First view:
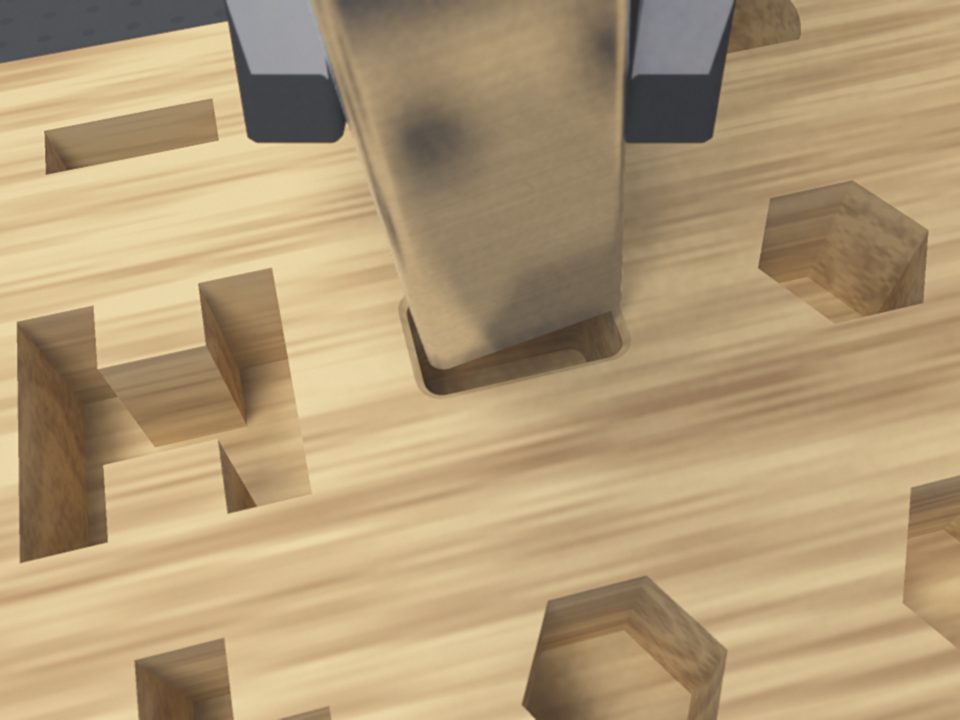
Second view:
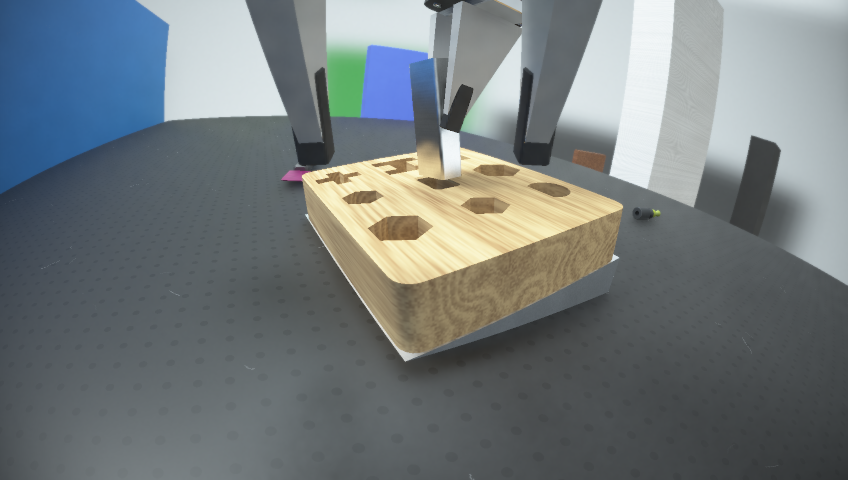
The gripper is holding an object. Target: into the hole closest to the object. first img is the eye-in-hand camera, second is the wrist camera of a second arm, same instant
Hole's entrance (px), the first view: (513, 323)
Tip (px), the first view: (511, 293)
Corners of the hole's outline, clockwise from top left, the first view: (402, 297), (592, 256), (628, 349), (427, 395)
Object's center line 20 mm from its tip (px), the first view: (495, 194)
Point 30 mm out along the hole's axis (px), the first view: (515, 164)
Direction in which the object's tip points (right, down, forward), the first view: [0.11, 0.47, 0.87]
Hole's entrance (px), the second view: (436, 181)
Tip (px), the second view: (439, 175)
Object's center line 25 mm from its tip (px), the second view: (436, 132)
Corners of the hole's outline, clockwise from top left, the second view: (414, 178), (435, 174), (459, 184), (437, 189)
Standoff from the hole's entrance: 3.5 mm
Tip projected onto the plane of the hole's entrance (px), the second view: (439, 180)
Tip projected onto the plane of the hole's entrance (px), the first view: (510, 308)

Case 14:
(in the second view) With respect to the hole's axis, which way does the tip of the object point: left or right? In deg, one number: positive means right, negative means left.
3

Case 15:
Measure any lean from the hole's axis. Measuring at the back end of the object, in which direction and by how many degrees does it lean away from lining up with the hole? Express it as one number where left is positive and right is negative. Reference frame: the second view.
+3°

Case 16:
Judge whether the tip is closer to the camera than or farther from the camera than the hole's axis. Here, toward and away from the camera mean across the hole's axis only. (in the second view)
Farther

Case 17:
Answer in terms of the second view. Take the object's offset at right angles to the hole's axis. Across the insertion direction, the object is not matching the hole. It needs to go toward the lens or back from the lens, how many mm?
Toward the lens, 0.9 mm.

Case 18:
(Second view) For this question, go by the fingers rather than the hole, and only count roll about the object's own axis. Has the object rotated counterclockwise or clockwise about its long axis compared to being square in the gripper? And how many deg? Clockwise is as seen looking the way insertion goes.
19° counterclockwise

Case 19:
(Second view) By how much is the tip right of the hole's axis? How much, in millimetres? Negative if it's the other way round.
2.0

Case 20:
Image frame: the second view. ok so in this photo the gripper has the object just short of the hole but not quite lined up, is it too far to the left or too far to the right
too far to the right

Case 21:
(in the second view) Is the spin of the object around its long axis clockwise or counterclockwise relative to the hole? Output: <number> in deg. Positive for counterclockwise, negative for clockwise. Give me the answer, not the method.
5

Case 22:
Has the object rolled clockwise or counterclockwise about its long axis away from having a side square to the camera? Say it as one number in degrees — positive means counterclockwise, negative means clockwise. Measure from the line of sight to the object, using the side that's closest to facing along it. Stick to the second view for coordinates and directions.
36

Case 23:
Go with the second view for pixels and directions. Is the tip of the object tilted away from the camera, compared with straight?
No

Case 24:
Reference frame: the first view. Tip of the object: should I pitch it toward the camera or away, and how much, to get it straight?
Toward, 2°

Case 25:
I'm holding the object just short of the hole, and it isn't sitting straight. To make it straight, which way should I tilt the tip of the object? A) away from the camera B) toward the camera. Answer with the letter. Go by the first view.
B
